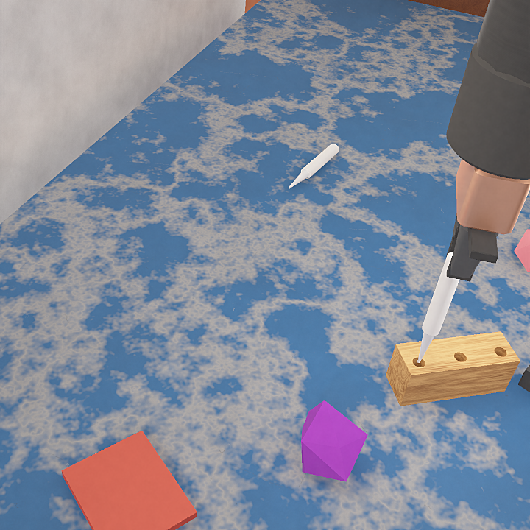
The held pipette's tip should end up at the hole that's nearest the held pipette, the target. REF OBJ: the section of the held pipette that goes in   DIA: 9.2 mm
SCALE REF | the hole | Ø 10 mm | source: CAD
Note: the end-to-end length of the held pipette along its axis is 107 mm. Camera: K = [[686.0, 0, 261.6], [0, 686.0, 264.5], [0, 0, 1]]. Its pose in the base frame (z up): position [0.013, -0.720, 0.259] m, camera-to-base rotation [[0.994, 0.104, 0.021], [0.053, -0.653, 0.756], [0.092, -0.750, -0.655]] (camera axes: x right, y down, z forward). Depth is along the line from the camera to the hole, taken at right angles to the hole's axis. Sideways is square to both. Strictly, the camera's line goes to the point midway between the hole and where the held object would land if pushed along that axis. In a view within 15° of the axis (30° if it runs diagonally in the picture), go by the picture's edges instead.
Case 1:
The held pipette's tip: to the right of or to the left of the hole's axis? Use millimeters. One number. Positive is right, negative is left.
-0.2
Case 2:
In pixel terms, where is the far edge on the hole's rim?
[420, 358]
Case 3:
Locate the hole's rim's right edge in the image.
[425, 364]
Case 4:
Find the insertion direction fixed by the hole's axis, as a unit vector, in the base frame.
[0.00, 0.00, -1.00]
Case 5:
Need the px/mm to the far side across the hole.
0.9
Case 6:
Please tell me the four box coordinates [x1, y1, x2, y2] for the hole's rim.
[412, 357, 425, 367]
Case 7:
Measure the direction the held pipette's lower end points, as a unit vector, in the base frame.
[0.00, 0.00, -1.00]
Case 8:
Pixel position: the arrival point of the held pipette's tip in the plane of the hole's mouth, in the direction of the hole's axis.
[418, 362]
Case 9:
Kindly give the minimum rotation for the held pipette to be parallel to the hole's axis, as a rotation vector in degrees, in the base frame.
[0, 0, 0]
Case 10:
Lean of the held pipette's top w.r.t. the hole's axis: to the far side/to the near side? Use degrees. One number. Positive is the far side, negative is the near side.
0
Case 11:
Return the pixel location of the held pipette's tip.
[418, 361]
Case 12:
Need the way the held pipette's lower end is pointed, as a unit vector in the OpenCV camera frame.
[-0.09, 0.75, 0.65]
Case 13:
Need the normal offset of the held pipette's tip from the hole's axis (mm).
0.8
